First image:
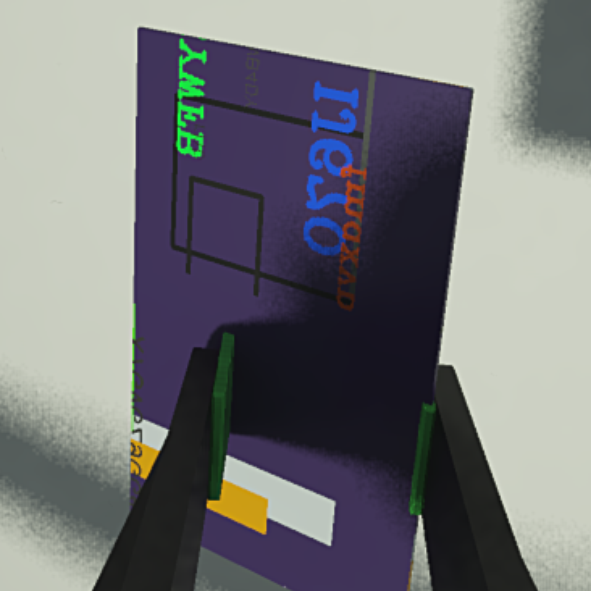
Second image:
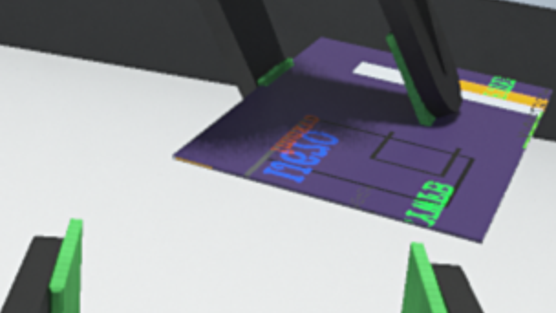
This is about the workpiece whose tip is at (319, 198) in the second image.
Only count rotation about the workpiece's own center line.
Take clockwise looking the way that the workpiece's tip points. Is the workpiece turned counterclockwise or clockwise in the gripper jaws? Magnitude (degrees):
31.8 deg counterclockwise
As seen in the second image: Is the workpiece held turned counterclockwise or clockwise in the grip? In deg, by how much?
31.8 deg clockwise
